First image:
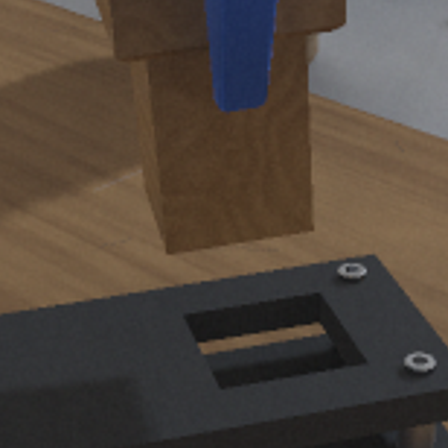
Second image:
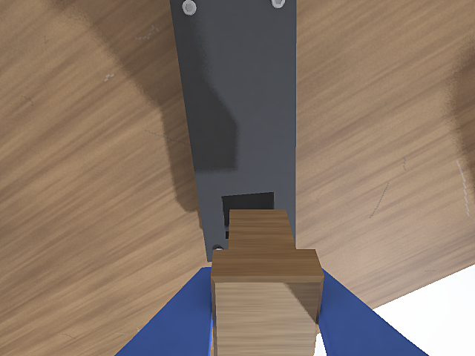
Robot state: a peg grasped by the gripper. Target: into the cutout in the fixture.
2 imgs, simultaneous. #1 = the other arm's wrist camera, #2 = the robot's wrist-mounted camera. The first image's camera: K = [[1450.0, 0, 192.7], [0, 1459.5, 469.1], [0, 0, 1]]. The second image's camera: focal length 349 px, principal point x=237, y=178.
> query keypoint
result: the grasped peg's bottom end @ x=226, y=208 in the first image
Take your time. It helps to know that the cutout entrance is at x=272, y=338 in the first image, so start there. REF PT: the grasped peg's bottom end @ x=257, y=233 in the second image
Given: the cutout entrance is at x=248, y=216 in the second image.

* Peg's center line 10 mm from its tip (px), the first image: x=220, y=135
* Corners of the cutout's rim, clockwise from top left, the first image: x=182, y=314, x=320, y=292, x=368, y=363, x=220, y=389
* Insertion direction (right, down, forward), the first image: [0.04, 0.81, 0.58]
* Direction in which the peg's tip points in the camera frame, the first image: [0.08, 0.78, 0.61]
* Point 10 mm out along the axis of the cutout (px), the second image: x=250, y=231
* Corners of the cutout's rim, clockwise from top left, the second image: x=221, y=196, x=273, y=191, x=275, y=234, x=225, y=238
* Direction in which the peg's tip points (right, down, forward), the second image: [-0.01, -0.41, 0.91]
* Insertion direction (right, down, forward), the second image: [-0.04, -0.45, 0.89]
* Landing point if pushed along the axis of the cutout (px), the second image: x=252, y=203
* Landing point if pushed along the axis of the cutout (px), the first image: x=230, y=338
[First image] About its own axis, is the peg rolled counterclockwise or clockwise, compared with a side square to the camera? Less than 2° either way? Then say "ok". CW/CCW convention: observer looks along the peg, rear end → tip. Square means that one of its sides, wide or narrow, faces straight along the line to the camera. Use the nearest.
Counterclockwise
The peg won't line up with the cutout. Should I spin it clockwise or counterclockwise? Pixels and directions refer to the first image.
Spin it 4.2° counterclockwise.
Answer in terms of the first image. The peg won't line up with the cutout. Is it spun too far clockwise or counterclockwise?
It's spun 4.2° too far clockwise.
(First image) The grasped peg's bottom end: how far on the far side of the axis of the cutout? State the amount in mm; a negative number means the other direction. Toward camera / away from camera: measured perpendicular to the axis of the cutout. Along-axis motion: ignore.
0.2
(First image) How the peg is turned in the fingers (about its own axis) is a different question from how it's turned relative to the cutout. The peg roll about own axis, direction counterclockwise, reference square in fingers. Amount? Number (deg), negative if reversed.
0.0
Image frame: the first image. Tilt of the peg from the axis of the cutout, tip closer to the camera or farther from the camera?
Farther
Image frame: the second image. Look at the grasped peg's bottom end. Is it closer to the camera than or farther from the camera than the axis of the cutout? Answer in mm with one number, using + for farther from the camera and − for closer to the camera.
-5.3
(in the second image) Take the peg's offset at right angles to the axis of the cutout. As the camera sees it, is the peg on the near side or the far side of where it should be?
the near side
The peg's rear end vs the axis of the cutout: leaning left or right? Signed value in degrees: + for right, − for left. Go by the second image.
-1.4
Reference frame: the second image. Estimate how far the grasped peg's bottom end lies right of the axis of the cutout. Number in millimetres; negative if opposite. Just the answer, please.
2.1
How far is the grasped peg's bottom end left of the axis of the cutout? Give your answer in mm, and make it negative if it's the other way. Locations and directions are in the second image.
-2.1
